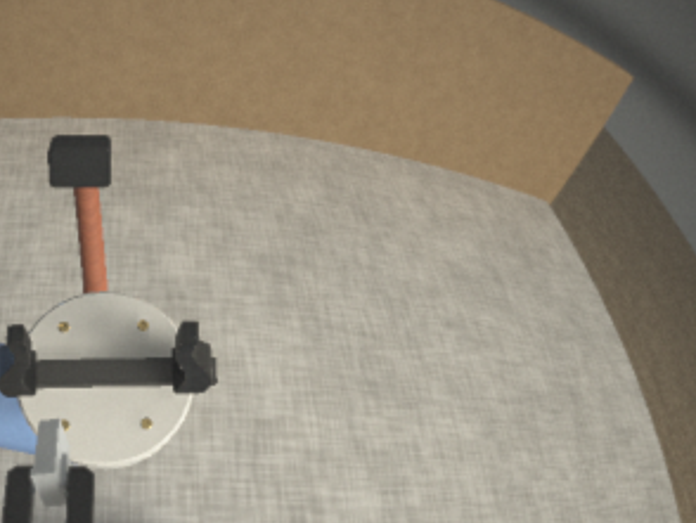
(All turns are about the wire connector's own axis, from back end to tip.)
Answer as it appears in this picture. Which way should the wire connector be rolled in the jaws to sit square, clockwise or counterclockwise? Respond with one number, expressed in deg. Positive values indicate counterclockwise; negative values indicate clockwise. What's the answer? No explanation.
-12
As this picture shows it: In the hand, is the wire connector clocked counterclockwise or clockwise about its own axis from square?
Counterclockwise
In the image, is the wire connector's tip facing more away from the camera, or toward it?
Away
